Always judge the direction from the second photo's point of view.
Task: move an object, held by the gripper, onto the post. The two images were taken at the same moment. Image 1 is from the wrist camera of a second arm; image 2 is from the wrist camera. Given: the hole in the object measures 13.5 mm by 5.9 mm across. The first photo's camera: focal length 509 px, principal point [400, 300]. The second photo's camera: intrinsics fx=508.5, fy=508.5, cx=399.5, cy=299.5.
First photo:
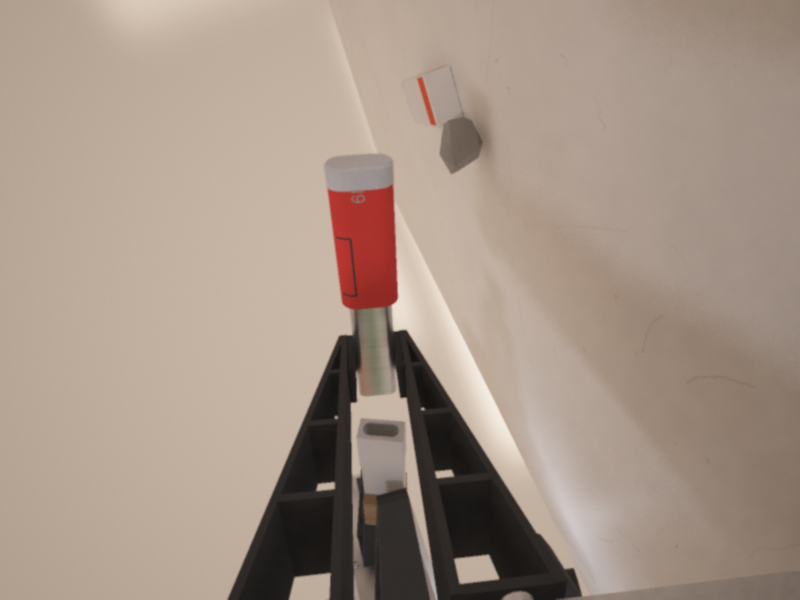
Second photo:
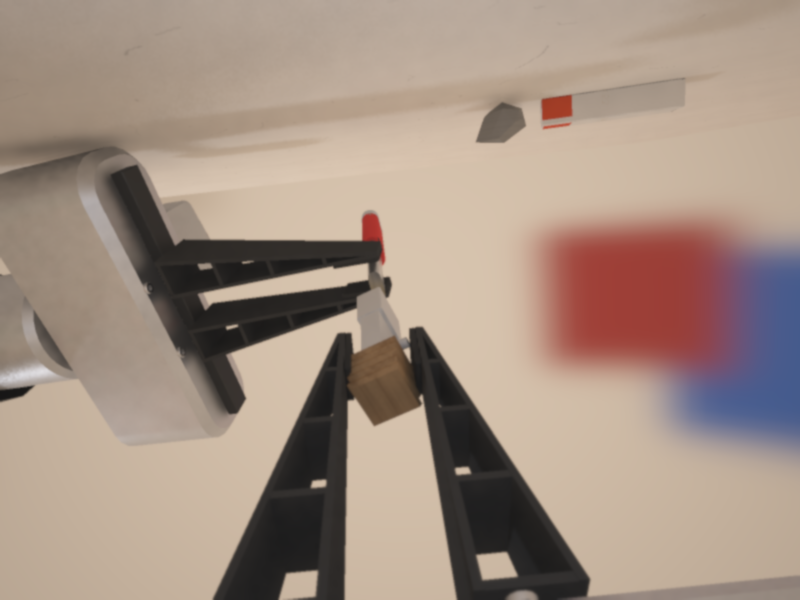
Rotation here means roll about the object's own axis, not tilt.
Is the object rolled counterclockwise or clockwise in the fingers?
Counterclockwise
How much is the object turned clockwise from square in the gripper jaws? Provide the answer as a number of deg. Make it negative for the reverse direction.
-23
